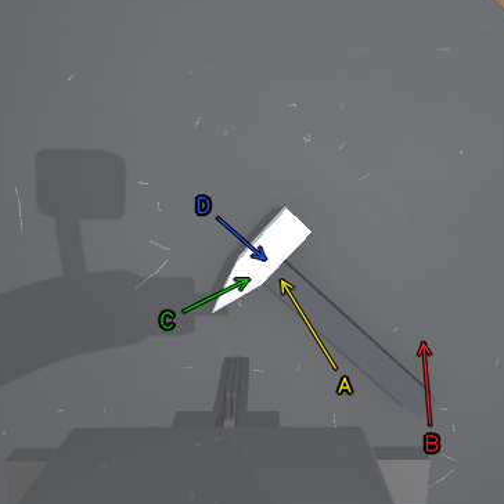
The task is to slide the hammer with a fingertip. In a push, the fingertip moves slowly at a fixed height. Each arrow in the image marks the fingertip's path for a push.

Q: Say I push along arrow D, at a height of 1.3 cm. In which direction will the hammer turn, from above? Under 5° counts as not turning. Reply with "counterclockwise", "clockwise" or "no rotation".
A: no rotation
